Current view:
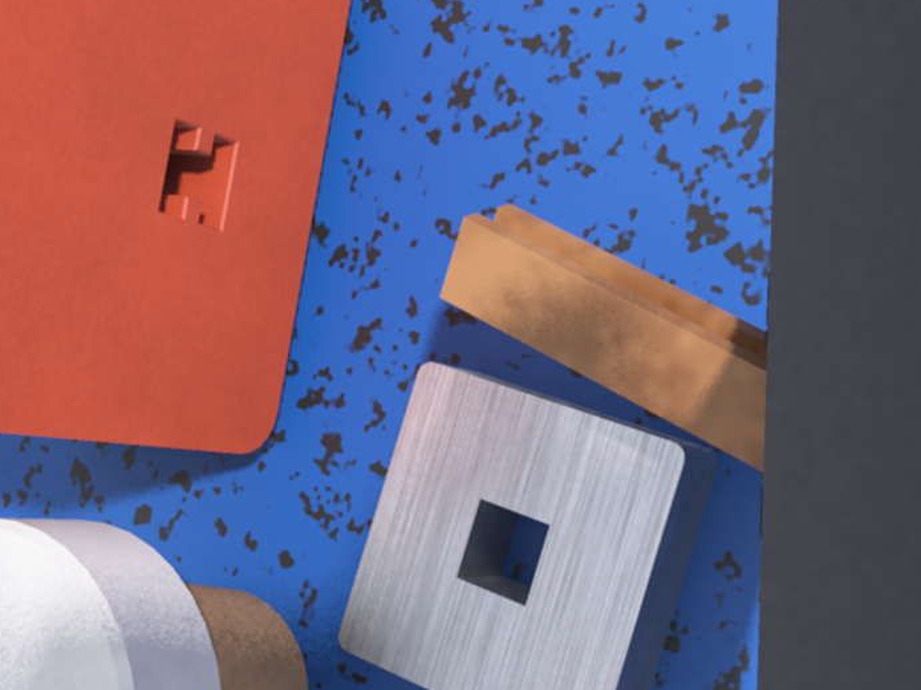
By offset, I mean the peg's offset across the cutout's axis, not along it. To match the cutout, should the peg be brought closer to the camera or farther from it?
Closer
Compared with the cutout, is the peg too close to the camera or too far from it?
Too far
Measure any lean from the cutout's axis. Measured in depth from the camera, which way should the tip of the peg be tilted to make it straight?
Away from the camera
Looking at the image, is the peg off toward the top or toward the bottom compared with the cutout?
It's off toward the bottom of the image.
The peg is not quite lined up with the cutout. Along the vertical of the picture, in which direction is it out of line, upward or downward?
Downward
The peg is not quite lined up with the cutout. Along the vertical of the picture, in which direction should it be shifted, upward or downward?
Upward
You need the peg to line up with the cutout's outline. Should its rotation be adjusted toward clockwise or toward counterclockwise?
It should be adjusted toward clockwise.
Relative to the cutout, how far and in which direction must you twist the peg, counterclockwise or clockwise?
Twist it 21° clockwise.
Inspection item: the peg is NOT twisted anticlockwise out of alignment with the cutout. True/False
False
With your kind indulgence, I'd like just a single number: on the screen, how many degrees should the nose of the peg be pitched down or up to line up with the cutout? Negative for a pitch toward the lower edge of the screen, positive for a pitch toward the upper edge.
-20°
